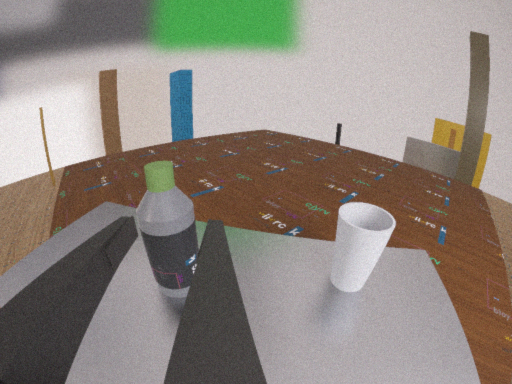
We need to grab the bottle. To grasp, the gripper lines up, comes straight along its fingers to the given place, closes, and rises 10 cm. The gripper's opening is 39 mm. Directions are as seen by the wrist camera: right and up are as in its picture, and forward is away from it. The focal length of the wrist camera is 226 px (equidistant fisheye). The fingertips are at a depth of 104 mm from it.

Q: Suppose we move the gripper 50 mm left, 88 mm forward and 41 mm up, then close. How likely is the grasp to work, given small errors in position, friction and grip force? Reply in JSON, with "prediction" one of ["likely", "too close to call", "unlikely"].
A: {"prediction": "too close to call"}

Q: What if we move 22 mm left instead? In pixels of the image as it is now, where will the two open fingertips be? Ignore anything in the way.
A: (103, 223) and (166, 228)

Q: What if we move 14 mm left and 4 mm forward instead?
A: (119, 223) and (184, 227)

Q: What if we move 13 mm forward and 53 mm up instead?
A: (149, 129) and (215, 126)
